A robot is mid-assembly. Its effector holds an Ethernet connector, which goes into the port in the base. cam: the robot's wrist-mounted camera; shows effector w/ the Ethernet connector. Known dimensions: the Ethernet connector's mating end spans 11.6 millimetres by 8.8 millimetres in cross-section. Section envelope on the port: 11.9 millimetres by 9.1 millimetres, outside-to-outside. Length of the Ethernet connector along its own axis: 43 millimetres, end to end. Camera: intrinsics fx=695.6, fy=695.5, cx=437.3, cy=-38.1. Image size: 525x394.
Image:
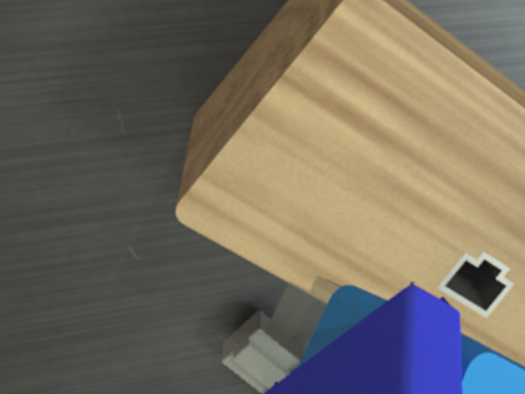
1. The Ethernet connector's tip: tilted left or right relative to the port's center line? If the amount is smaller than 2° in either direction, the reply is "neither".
left

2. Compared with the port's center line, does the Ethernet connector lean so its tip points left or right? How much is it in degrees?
left, 24°

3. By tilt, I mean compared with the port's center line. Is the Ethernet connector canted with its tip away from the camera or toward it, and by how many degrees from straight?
Tip away from the camera, 17°

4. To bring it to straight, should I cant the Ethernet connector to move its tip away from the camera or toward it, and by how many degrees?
Tip toward the camera, 17°

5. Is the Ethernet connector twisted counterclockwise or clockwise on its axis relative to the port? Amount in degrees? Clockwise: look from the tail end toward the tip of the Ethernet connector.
counterclockwise, 2°

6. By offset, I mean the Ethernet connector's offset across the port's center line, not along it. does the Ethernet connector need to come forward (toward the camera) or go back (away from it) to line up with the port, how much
back, 36.1 mm

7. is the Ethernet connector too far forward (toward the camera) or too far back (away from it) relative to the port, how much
too far forward, 36.1 mm
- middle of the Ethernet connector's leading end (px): [311, 323]
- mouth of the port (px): [476, 285]
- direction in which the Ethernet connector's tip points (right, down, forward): [-0.54, 0.19, 0.82]
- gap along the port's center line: 36.6 mm
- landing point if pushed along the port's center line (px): [295, 185]
